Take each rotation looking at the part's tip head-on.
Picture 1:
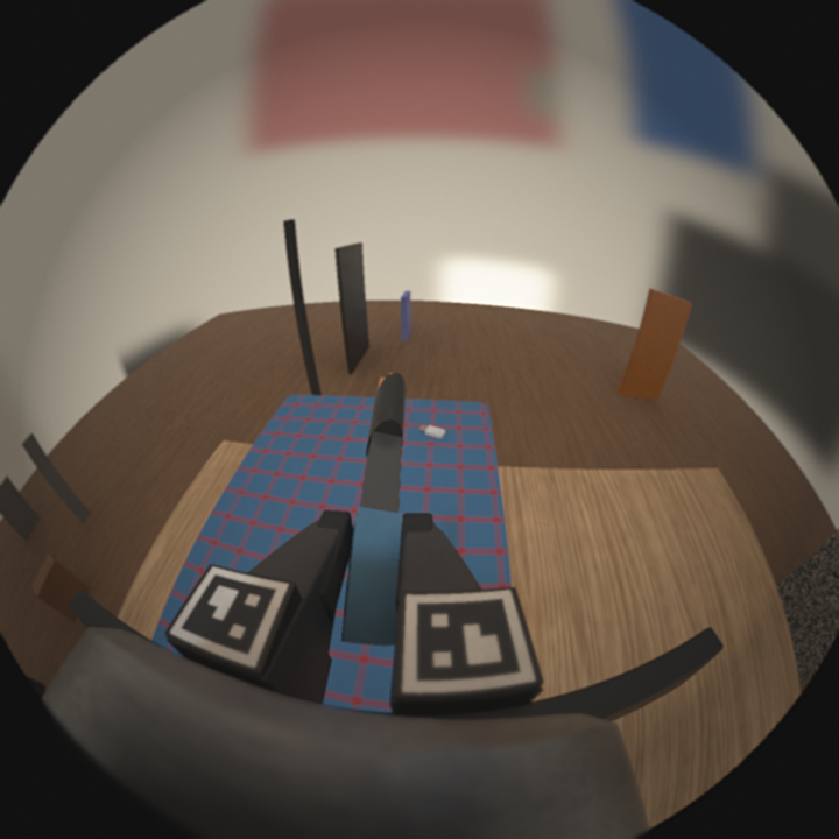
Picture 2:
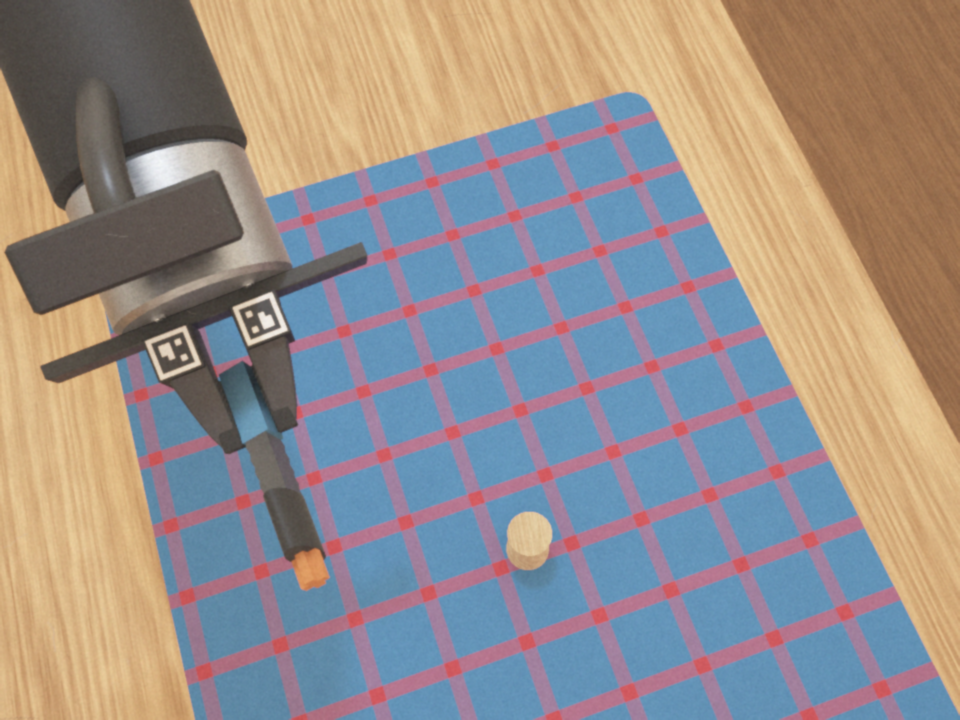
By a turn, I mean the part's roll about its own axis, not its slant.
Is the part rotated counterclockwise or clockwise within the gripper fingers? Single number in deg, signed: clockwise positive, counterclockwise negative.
-16
